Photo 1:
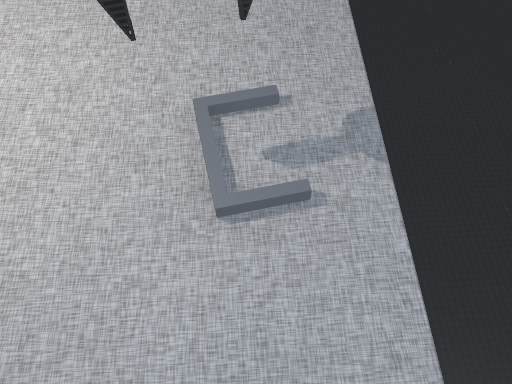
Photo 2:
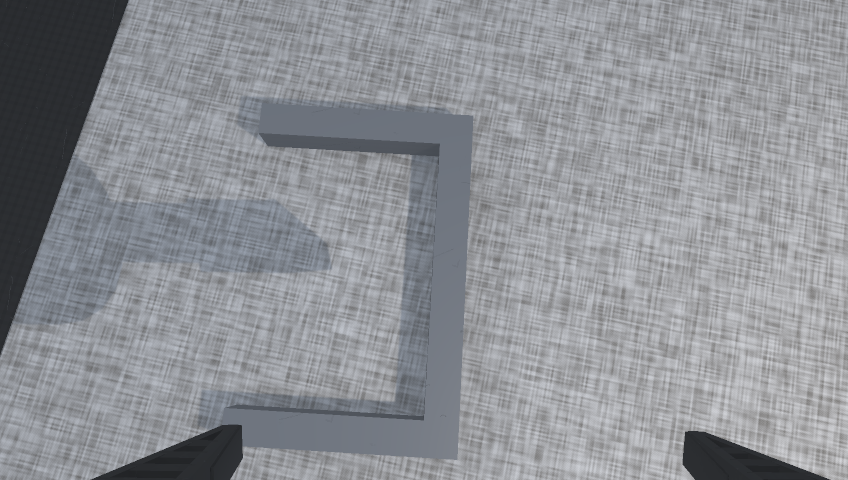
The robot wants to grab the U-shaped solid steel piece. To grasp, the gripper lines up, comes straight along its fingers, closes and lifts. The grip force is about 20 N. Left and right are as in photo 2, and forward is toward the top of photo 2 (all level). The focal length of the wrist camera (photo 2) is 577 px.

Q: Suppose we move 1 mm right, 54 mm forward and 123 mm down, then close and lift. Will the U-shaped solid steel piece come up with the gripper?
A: Yes

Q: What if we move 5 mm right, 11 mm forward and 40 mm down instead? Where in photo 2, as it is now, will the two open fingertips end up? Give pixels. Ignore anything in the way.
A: (299, 384) and (636, 388)

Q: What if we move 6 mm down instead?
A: (250, 438) and (673, 444)

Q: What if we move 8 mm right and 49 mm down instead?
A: (314, 418) and (638, 423)

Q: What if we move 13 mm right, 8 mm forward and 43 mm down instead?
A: (331, 395) and (662, 399)
